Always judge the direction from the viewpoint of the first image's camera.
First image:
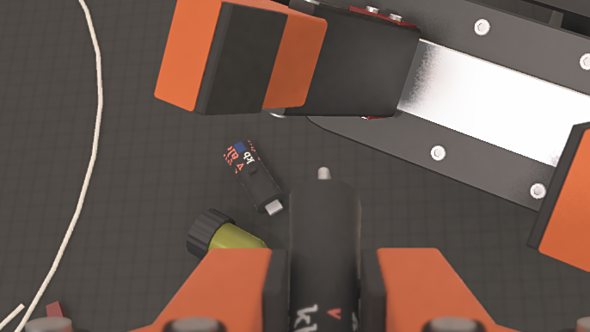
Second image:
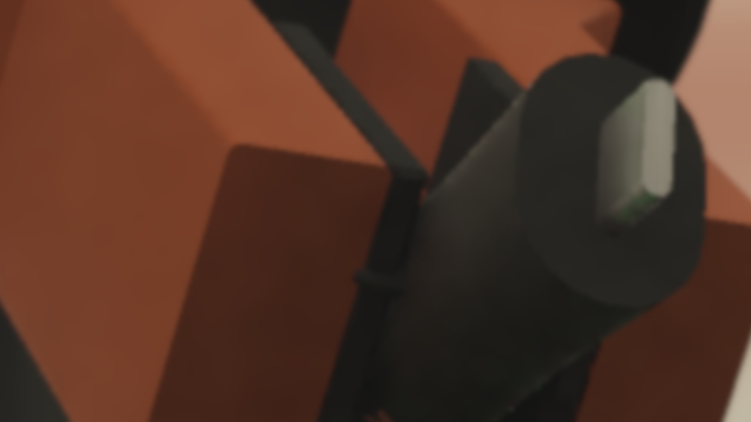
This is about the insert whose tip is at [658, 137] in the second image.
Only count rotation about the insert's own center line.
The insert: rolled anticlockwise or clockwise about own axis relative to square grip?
Anticlockwise

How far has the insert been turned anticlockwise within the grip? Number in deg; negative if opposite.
8

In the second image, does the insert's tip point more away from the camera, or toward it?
Toward

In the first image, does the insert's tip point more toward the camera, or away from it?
Away
